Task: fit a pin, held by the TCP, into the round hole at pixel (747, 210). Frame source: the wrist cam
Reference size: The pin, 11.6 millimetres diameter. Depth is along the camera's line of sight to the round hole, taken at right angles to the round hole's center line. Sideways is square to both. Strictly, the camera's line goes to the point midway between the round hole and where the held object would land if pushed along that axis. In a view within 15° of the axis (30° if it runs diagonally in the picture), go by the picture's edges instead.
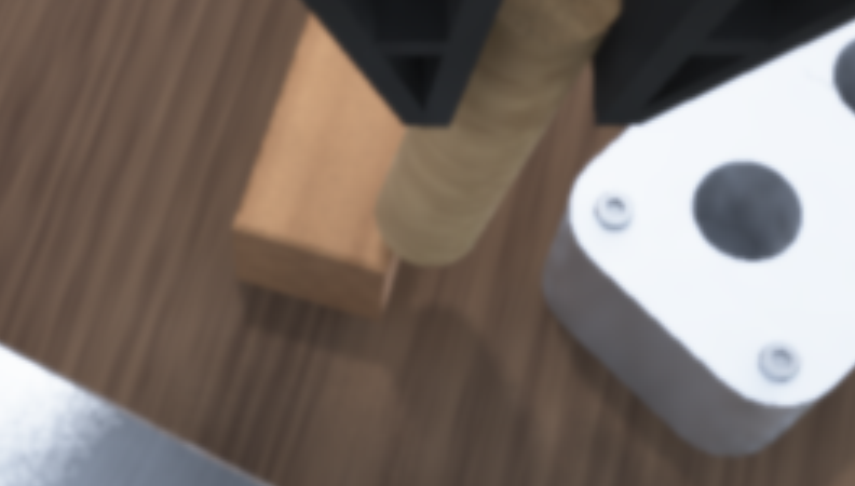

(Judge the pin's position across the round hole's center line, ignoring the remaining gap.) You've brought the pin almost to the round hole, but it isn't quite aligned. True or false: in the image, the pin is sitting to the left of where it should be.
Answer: True

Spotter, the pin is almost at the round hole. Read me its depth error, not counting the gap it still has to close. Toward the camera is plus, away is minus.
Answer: +15.4 mm

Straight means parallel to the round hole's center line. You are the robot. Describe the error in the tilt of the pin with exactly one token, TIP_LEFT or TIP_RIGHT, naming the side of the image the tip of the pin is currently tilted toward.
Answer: TIP_LEFT

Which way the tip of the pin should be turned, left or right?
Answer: It should be turned to the right.
